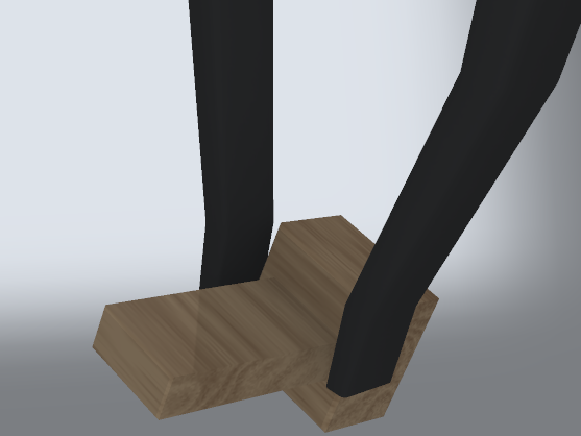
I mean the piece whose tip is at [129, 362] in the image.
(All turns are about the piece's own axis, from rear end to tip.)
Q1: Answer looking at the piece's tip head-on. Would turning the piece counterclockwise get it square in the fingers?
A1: Yes
